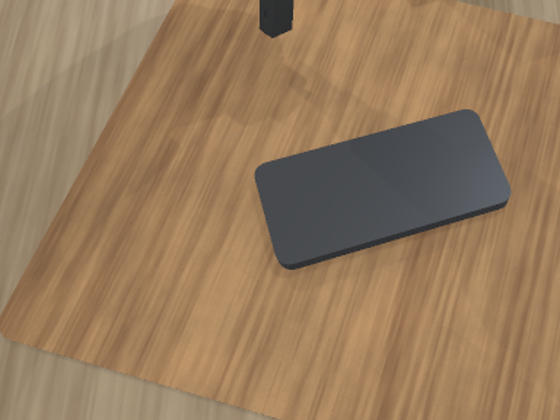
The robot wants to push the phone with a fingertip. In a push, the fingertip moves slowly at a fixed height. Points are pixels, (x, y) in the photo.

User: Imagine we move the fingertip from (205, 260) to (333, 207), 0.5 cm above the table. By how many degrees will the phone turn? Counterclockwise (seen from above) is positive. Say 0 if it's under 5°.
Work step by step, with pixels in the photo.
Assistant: In the photo, it goes mostly right.
The center of mass is at (382, 185).
The push's line passes through the center of mass.
Pushing right, through the center of mass, slides it with almost no turn.
Answer: 0
